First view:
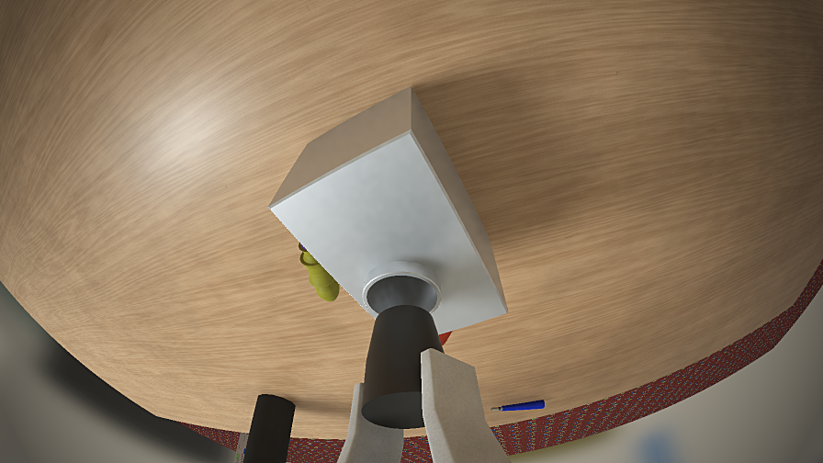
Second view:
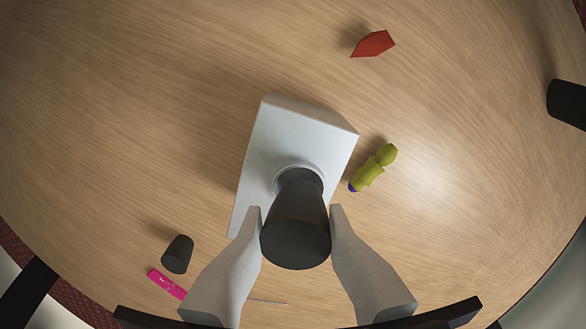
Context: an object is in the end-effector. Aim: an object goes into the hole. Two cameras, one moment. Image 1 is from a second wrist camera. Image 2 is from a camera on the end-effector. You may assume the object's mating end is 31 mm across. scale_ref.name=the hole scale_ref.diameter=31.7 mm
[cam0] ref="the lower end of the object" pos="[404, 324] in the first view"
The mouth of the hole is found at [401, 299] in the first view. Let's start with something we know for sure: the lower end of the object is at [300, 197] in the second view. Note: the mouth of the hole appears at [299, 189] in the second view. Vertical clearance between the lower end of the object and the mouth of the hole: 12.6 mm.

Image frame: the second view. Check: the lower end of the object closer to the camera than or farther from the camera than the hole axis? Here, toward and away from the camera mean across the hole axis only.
Closer
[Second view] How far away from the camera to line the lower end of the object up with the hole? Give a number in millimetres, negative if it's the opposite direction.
2.1
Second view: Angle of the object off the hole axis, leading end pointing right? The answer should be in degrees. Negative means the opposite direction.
6
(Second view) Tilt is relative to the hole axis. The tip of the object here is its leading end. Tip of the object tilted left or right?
Right
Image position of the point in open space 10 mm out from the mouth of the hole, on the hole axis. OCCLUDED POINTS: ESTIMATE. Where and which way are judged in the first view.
[401, 317]
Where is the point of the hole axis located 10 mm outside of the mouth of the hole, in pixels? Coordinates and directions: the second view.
[299, 198]
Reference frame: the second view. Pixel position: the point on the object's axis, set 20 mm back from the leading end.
[298, 218]
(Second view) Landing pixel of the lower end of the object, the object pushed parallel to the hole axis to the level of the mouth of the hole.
[299, 186]
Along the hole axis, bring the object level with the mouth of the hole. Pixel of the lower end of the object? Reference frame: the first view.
[404, 301]
